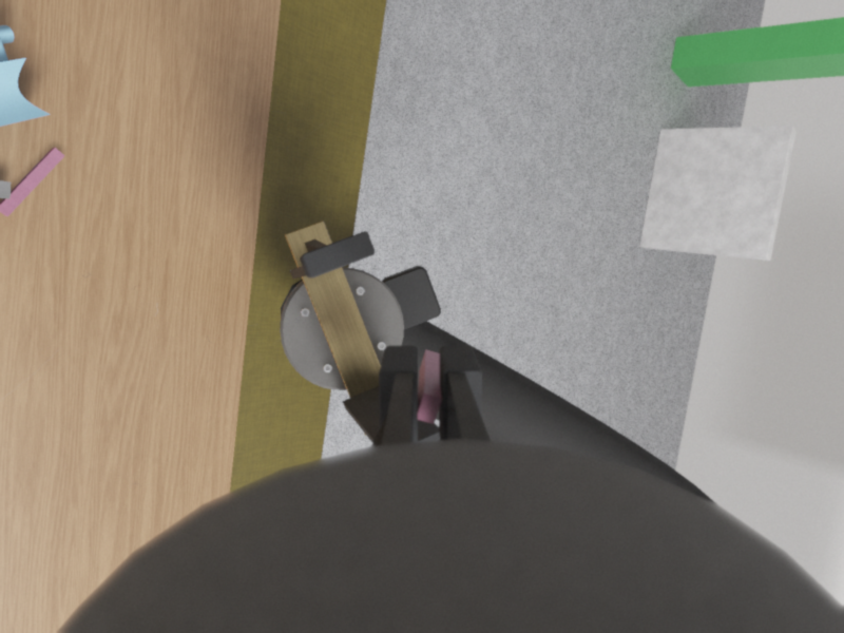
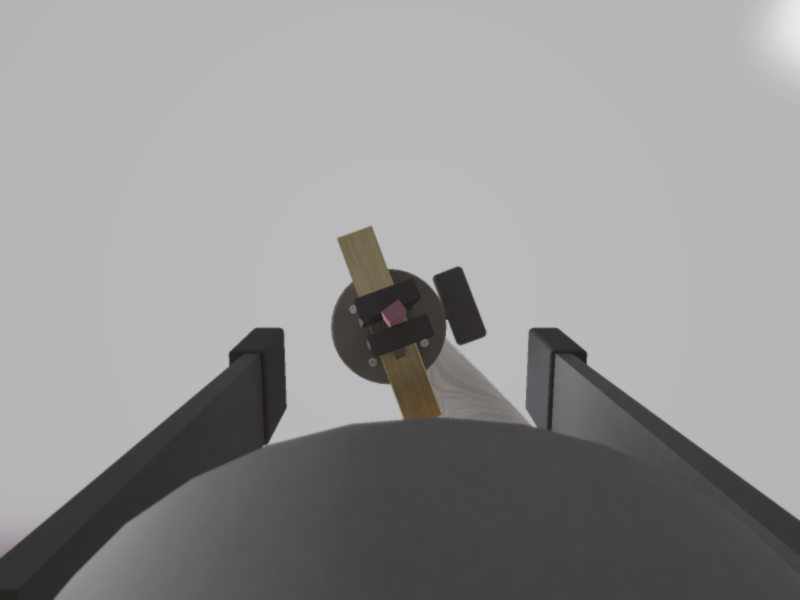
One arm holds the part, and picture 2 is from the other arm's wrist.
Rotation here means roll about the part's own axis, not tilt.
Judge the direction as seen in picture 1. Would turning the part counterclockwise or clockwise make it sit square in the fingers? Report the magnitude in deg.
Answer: Counterclockwise, 16°
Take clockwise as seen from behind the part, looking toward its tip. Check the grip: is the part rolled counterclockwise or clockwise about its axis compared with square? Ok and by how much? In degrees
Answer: Clockwise, 16°
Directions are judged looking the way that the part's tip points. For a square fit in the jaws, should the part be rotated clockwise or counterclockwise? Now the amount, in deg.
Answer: Counterclockwise, 16°
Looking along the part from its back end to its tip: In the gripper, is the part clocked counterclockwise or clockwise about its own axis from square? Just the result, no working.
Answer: Clockwise
